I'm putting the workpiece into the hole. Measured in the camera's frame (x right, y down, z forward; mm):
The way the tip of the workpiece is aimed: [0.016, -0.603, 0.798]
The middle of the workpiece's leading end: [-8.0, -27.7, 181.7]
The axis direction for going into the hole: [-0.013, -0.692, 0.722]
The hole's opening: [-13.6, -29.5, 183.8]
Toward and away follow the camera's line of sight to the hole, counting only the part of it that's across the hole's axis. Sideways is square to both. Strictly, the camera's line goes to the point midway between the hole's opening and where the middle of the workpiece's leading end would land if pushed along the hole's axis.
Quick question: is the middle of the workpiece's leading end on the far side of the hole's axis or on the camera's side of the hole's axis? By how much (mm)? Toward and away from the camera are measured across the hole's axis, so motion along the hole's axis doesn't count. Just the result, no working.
camera's side, 1 mm
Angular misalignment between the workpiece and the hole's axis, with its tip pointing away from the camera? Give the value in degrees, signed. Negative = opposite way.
7
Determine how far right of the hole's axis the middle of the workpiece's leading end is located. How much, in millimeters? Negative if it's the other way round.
6
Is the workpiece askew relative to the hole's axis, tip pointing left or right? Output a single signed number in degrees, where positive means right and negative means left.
2
